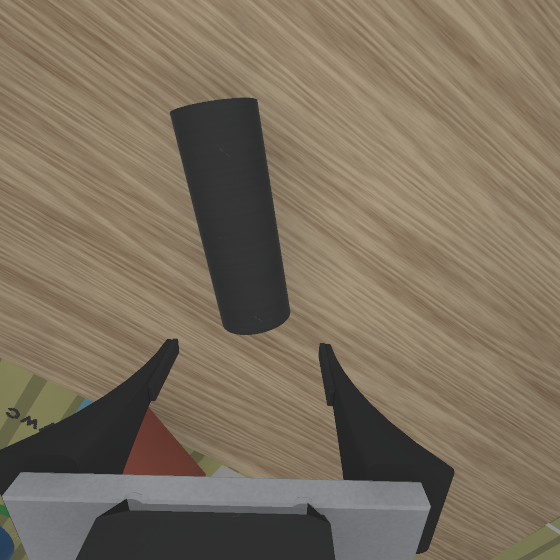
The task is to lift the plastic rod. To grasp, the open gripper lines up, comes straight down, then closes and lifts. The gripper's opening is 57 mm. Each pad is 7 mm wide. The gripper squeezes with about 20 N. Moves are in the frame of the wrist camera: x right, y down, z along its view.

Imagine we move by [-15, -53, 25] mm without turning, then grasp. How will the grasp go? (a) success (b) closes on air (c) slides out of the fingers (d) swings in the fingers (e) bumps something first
a

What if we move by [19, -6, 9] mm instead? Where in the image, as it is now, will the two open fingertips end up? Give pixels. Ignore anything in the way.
[228, 327] and [358, 331]

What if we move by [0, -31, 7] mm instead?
[184, 270] and [316, 274]

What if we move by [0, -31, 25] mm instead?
[195, 271] and [312, 275]

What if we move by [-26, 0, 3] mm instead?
[118, 343] and [255, 347]
